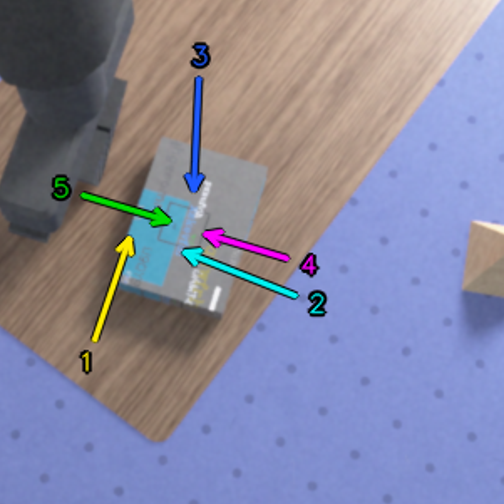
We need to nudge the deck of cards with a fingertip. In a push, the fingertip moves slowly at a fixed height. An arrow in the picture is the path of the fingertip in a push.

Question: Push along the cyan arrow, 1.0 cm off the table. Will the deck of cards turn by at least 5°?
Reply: Yes

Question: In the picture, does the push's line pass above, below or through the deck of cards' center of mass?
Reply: Below it

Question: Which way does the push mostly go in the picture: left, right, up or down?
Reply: left

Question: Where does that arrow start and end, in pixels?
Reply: From (295, 295) to (185, 252)
